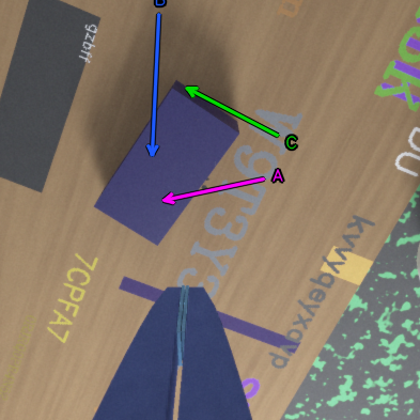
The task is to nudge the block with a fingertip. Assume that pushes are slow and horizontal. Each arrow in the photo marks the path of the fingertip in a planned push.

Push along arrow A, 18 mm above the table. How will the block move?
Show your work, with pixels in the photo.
The push goes from [263, 179] to [164, 200].
In the photo, it goes mostly left.
The center of mass is at [166, 163].
The push's line passes below the center of mass.
Pushing left, below the center of mass, turns it clockwise.
Answer: It slides, and turns clockwise by about 25° (seen from above).
